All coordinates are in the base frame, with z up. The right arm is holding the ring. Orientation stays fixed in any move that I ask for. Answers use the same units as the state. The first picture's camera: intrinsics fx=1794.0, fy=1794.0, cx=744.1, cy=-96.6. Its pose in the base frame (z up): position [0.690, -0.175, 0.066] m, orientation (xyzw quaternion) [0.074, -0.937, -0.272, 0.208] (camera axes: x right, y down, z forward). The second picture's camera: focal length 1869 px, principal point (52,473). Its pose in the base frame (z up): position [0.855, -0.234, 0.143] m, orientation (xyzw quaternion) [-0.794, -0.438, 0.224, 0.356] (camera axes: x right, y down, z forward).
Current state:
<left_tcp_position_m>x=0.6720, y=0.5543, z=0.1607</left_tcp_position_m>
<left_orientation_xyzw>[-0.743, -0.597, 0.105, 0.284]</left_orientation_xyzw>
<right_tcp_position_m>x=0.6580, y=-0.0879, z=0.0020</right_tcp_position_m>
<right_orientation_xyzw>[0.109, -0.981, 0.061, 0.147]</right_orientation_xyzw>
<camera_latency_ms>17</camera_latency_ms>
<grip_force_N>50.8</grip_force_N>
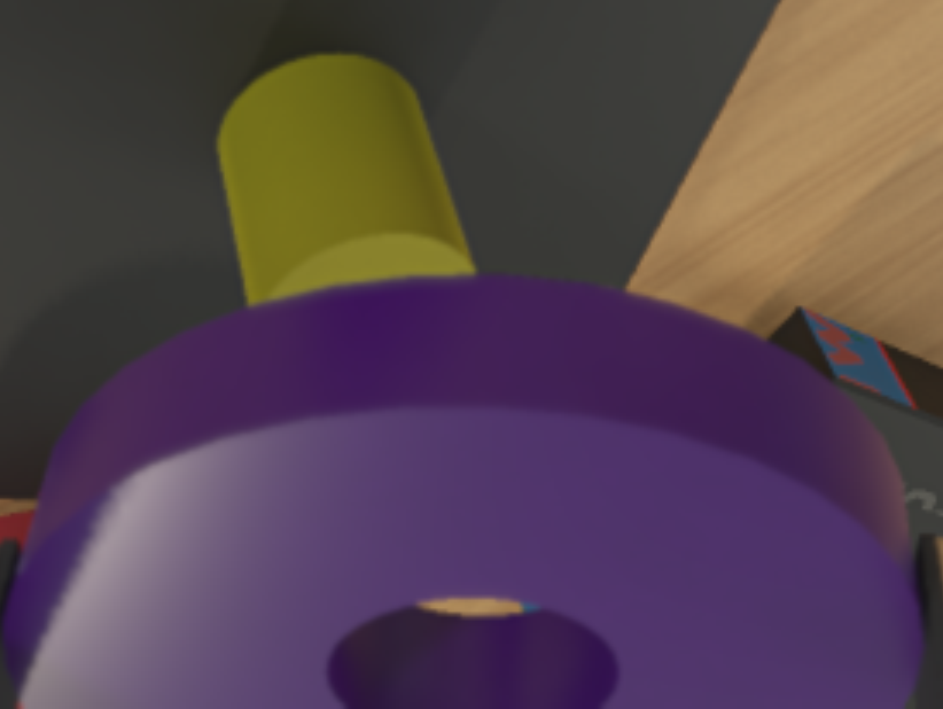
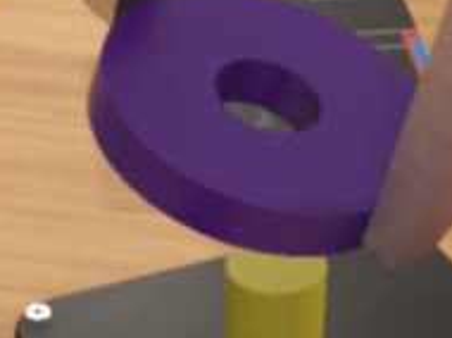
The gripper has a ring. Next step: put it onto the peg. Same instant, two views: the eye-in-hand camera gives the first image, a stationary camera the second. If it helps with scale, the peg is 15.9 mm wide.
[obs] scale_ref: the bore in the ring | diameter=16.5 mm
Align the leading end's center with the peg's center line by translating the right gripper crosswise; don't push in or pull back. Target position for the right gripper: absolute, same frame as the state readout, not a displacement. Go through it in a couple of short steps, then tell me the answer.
Now at x=0.6580, y=-0.0879, z=0.0020
Move by x=0.0016, y=0.0045, z=0.0000
x: 0.6580 + 0.0016 = 0.6596
y: -0.0879 + 0.0045 = -0.0834
z: 0.0020 + 0.0000 = 0.0020
Answer: x=0.6596, y=-0.0834, z=0.0020
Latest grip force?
50.8 N
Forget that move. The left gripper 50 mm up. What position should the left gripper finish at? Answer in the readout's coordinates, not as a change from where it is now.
x=0.6720, y=0.5543, z=0.2107
